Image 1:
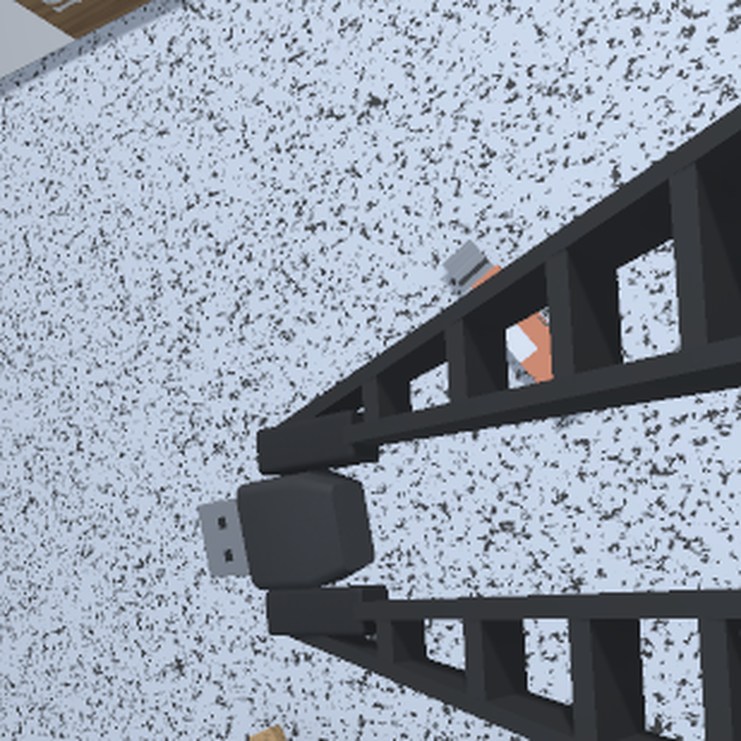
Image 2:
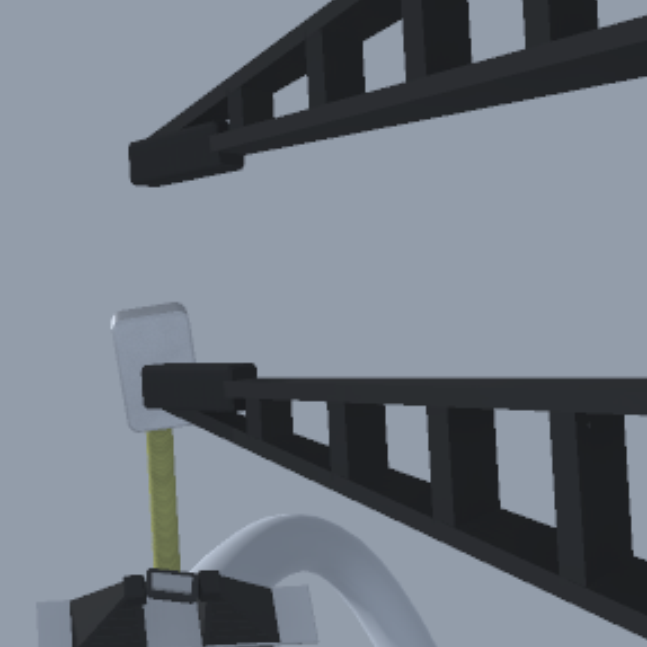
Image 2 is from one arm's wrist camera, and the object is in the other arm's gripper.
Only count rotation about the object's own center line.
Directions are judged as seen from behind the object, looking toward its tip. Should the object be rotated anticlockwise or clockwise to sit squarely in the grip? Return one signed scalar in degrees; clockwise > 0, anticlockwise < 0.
10
